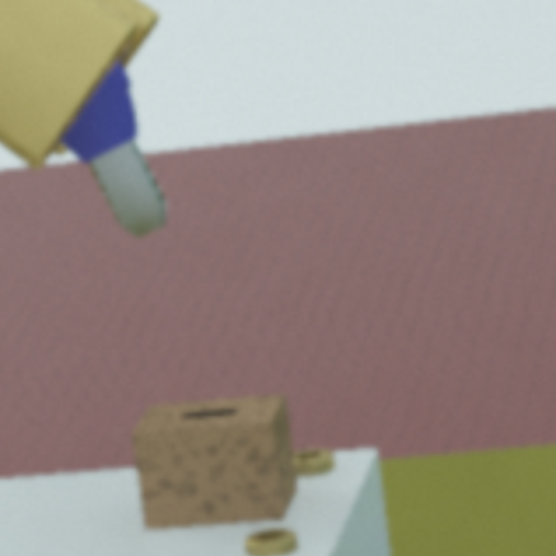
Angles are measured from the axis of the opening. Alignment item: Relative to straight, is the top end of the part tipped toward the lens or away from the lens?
The top end is tipped 10.2° away from the lens.
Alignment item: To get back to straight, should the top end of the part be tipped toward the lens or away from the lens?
The top end should be tipped 10.2° toward the lens.
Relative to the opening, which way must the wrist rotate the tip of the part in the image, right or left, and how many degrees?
Left, 18.8 degrees
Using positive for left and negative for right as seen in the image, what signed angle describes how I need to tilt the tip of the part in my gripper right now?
18.8°
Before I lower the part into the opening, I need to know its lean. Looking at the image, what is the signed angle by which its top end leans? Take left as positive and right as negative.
18.8°
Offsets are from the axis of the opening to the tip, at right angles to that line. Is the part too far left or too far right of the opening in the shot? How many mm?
Left, 2.9 mm
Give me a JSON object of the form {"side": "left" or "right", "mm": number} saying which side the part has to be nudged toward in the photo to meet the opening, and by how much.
{"side": "right", "mm": 2.9}
